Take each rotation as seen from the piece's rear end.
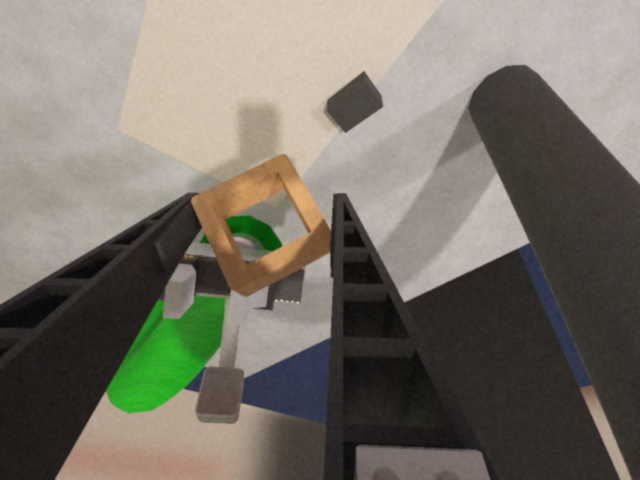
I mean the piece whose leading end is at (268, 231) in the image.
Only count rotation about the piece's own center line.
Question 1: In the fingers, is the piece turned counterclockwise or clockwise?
Counterclockwise
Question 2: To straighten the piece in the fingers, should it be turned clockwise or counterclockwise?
Clockwise
